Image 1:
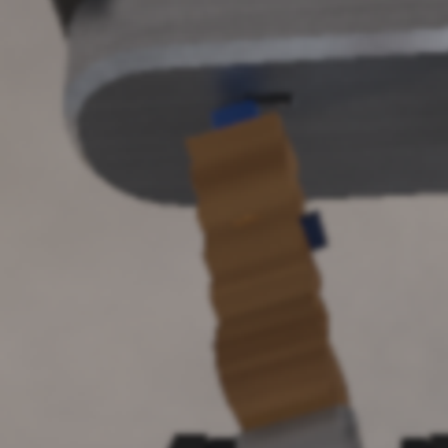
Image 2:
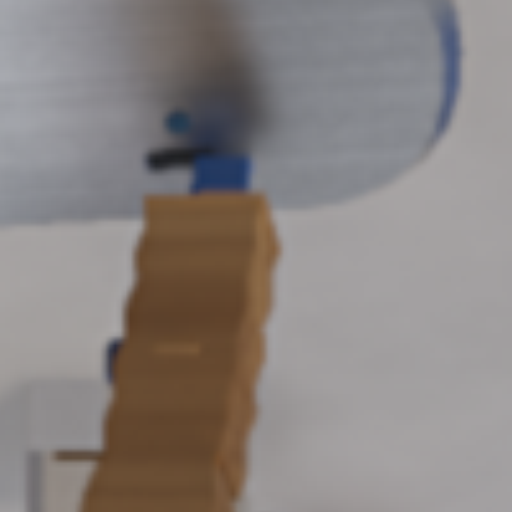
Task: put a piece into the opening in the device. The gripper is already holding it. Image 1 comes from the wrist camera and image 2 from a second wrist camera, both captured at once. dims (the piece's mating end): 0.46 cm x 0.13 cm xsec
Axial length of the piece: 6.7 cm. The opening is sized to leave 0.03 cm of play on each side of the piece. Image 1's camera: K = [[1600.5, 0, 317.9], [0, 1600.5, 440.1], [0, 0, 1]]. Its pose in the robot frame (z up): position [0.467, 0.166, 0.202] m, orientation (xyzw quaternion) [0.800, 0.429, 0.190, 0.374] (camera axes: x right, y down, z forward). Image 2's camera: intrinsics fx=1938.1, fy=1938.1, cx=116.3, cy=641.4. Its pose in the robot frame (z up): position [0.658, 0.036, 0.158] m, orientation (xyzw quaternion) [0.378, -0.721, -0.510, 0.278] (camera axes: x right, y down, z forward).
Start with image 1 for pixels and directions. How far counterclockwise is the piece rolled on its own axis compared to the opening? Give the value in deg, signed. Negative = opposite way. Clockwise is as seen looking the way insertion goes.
9
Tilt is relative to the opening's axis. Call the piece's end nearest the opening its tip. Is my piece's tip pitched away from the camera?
Yes.
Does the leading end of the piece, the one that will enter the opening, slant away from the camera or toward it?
away
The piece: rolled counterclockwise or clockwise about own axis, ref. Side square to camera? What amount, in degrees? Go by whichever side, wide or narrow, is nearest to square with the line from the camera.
Unclear from this view: probably between 0 degrees and 31 degrees counterclockwise. I'd look again from closer, or from another side.
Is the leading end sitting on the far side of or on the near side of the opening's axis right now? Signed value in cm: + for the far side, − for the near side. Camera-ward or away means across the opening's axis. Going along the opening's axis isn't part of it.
0.1
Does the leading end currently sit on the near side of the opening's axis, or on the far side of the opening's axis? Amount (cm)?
far side, 0.1 cm
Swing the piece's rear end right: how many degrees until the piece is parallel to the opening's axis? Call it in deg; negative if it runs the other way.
-8
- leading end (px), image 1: (234, 109)
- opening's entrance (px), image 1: (267, 101)
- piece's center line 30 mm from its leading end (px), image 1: (276, 341)
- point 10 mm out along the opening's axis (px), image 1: (267, 184)
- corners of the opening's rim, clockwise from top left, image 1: (240, 96), (292, 93), (294, 105), (243, 108)
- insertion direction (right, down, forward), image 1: [-0.01, -0.90, 0.44]
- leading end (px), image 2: (224, 160)
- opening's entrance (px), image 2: (180, 160)
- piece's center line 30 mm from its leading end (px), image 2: (168, 495)
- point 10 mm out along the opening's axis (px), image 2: (182, 252)
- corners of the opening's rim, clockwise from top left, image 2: (146, 153), (213, 149), (214, 167), (148, 171)
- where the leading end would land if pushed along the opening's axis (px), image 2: (224, 155)
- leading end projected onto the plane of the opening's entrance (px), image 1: (234, 104)
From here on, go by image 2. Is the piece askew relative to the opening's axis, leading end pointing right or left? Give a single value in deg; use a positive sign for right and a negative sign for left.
9
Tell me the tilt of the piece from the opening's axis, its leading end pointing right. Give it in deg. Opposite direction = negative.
9
